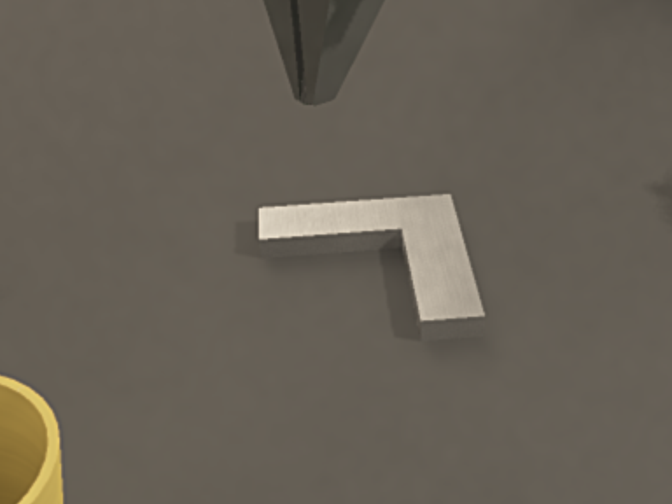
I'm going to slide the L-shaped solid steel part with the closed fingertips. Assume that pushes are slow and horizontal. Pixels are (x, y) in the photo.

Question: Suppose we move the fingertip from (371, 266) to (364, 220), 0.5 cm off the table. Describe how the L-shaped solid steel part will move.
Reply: It slides, and turns clockwise by about 15° (seen from above).
